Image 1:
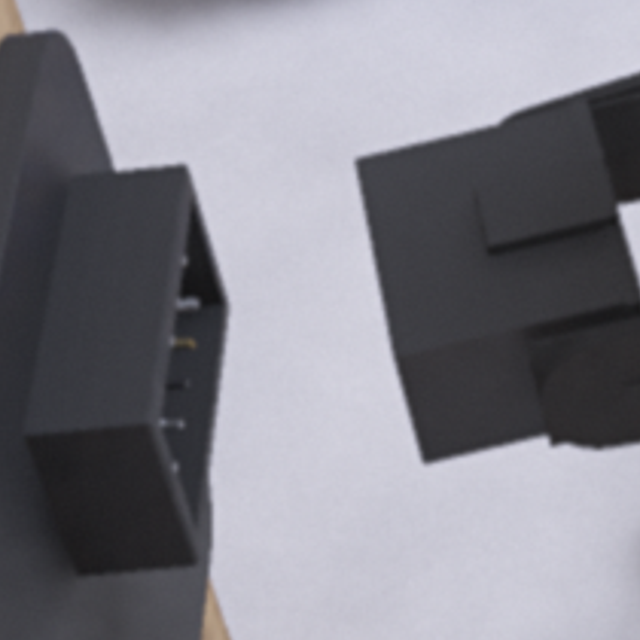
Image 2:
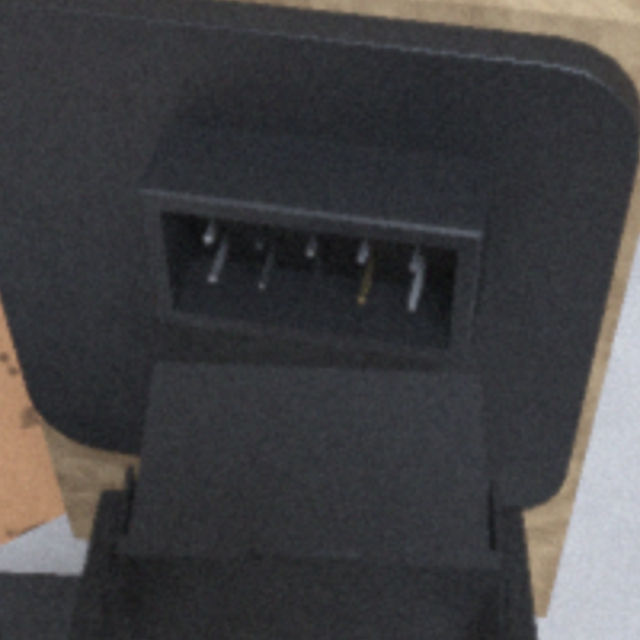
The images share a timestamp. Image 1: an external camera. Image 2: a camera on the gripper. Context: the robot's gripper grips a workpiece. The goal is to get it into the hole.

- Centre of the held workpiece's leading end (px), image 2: x=316, y=415
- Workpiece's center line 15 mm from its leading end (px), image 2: x=310, y=525
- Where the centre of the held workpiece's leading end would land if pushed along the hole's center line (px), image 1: x=199, y=327
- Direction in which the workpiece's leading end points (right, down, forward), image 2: [0.03, -0.81, 0.58]
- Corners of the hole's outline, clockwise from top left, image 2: x=159, y=210, x=458, y=250, x=448, y=350, x=173, y=311
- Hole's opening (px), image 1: x=194, y=360

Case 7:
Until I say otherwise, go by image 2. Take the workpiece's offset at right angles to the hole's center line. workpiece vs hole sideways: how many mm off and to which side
5.1 mm, right
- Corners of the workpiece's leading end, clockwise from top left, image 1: x=352, y=158, x=382, y=264, x=422, y=466, x=392, y=357
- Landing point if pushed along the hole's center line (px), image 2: x=352, y=290
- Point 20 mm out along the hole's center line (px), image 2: x=267, y=409
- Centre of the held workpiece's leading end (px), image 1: x=386, y=308
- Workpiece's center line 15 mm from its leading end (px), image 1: x=530, y=274
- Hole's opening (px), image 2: x=307, y=282

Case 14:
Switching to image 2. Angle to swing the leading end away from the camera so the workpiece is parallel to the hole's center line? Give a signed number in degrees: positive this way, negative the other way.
-3.5
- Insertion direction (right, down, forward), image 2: [0.21, -0.81, 0.55]
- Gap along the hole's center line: 1.95 cm
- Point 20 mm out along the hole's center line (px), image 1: x=388, y=341

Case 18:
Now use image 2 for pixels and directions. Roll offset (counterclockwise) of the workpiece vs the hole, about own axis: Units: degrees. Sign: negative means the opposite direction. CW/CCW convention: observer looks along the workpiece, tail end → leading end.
-1.8

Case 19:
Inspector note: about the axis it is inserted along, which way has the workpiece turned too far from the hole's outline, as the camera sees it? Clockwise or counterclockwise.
clockwise
